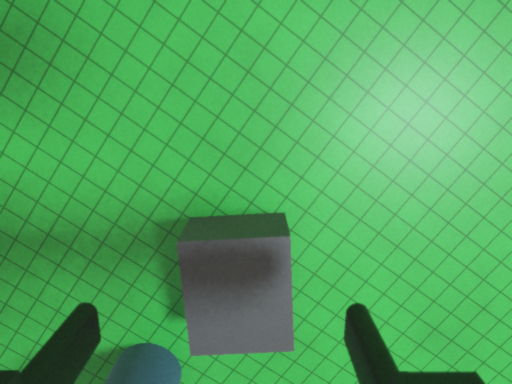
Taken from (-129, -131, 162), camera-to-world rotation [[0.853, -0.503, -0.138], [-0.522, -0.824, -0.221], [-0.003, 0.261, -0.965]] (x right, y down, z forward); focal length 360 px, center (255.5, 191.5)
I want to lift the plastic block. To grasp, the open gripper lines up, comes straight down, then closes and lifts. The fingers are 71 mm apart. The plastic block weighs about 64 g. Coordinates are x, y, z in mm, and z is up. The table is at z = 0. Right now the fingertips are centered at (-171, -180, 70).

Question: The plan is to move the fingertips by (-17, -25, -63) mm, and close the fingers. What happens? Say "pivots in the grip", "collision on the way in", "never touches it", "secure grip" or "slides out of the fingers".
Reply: secure grip

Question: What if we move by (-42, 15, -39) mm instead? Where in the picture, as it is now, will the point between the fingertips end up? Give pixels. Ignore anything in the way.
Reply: (123, 284)

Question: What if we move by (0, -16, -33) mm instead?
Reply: (252, 302)

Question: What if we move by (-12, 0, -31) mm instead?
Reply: (202, 287)

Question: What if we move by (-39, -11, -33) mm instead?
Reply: (163, 334)

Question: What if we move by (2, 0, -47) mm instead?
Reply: (237, 251)

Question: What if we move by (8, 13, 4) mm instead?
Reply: (219, 283)
